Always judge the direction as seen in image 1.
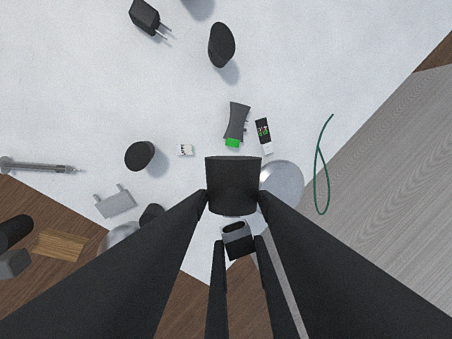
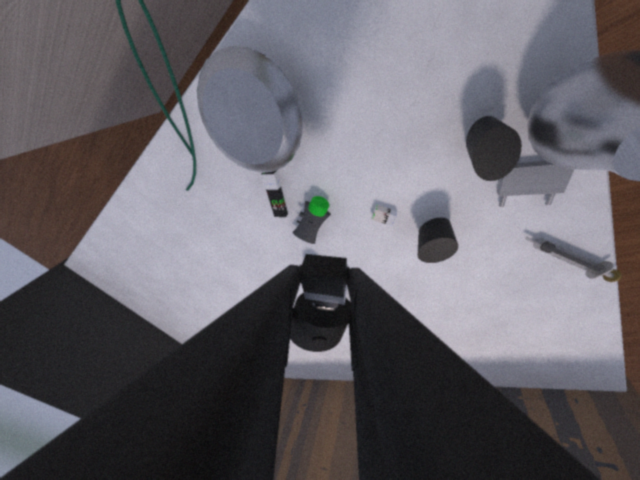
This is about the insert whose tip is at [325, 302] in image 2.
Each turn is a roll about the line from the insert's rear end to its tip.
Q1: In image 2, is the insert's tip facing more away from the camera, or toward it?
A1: Toward
